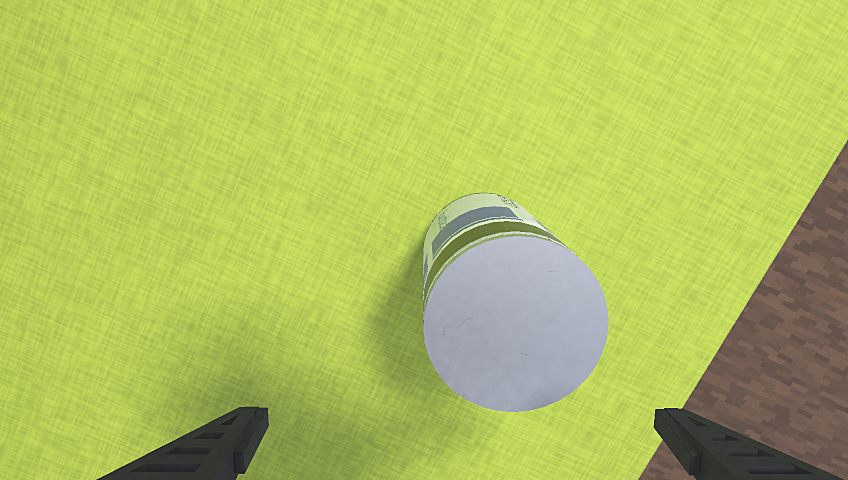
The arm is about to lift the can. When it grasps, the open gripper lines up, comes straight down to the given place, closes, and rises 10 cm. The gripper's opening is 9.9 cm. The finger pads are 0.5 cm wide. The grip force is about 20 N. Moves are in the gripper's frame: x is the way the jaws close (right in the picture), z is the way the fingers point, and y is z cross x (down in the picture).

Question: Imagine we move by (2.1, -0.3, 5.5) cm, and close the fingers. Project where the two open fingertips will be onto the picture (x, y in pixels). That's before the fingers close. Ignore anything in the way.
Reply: (370, 329) and (654, 330)

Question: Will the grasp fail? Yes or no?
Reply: Yes

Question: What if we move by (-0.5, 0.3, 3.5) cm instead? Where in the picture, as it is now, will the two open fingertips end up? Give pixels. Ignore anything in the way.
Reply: (280, 369) and (593, 370)

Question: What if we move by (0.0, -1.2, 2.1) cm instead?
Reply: (285, 341) and (629, 342)

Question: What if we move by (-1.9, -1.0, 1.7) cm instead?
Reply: (215, 351) and (565, 353)
